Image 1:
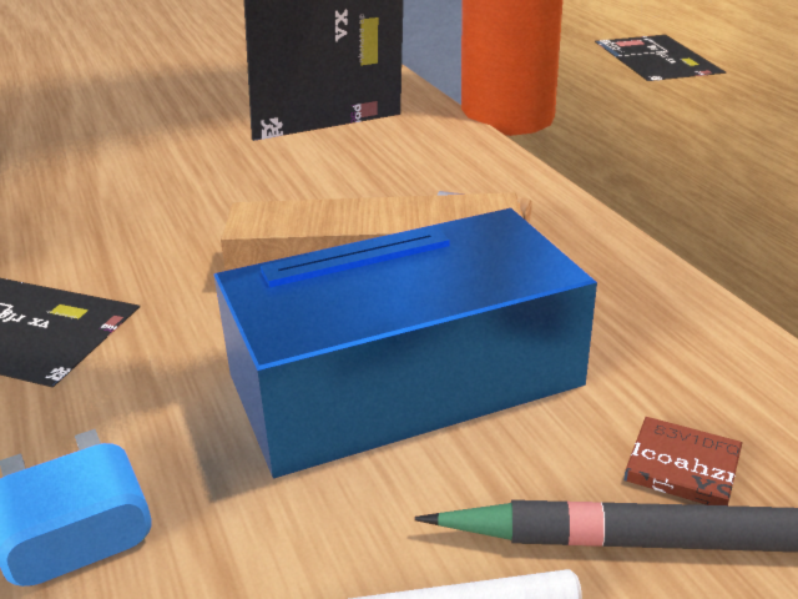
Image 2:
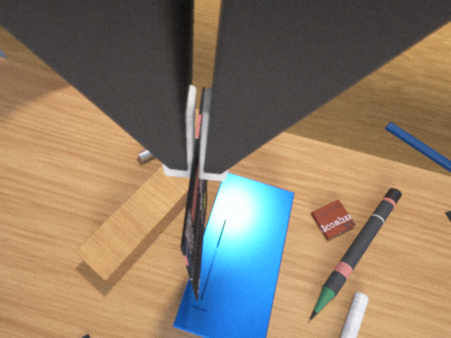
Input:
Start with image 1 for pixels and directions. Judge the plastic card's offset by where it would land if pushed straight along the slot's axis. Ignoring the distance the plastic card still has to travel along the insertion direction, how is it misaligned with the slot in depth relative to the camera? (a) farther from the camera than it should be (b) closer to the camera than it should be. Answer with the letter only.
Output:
a

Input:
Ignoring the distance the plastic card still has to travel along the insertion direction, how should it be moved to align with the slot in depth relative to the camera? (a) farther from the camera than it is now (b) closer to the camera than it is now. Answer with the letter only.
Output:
b

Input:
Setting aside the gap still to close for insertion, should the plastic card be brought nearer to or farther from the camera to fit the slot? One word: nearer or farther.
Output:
nearer

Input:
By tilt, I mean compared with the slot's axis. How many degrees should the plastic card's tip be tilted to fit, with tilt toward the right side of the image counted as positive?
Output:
3.3°

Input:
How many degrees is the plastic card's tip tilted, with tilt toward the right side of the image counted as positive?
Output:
-3.3°

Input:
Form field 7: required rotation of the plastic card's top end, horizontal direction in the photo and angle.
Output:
Left, 3.3°

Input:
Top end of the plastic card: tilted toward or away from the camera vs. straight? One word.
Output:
away

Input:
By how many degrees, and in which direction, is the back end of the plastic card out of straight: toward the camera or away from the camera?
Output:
4.9°, away from the camera

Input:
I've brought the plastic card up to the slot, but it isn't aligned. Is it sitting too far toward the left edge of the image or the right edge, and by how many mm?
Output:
The left edge, 6.0 mm
